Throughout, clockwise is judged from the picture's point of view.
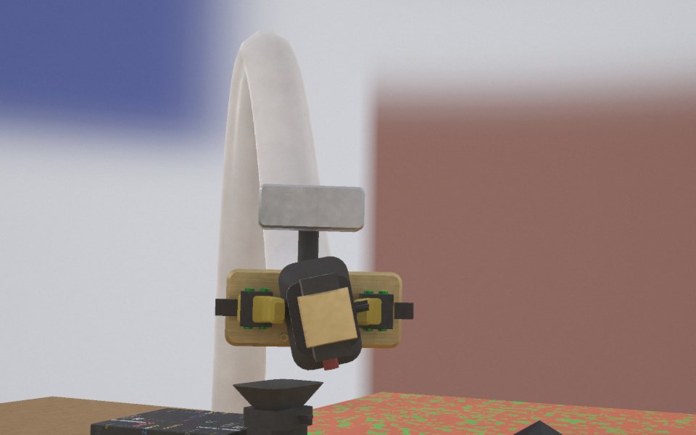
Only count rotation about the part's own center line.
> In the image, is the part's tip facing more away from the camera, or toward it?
Toward

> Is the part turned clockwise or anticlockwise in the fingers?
Anticlockwise

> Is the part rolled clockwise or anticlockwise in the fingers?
Anticlockwise
